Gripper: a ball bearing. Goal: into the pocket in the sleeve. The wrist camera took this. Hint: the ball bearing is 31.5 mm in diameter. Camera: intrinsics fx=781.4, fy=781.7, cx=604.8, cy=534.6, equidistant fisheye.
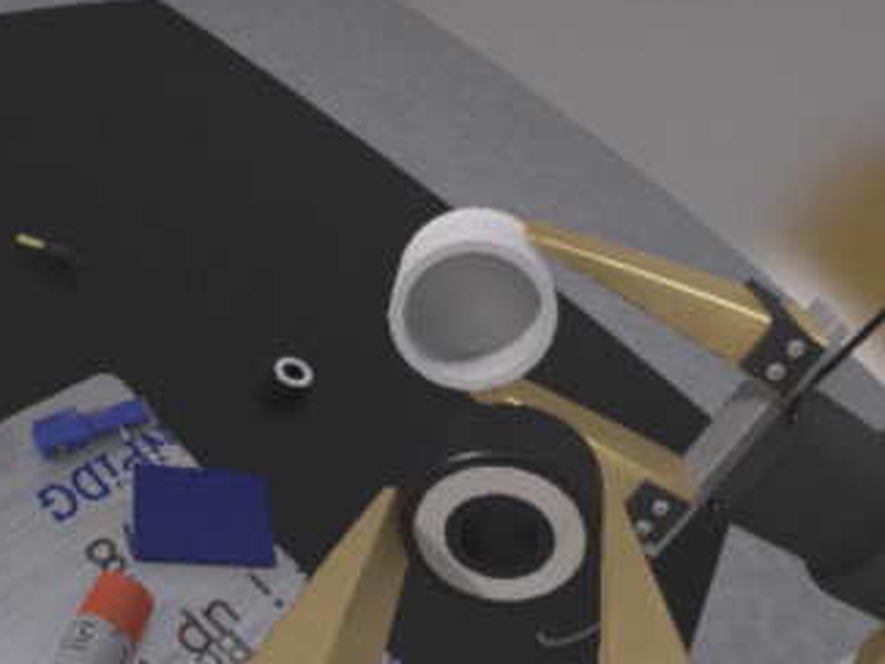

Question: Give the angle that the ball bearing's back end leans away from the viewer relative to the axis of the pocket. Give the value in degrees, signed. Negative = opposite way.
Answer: 0
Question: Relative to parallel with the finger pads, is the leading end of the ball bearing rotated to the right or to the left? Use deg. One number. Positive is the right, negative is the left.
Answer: 0
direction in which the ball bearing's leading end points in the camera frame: [0.01, -0.64, 0.77]
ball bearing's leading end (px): x=509, y=484
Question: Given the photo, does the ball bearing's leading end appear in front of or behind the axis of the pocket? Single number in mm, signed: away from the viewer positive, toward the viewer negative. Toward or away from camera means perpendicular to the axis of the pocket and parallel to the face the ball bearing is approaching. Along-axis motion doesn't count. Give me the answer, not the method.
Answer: 5
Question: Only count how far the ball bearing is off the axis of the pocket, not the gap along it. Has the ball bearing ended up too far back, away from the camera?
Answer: Yes
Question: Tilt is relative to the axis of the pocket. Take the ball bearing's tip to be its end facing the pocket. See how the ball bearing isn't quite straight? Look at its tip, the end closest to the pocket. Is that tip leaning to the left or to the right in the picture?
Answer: Right
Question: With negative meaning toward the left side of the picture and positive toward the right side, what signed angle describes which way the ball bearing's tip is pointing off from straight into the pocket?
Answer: +8°
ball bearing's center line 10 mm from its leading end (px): x=502, y=521
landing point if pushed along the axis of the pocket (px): x=500, y=337
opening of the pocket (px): x=473, y=317
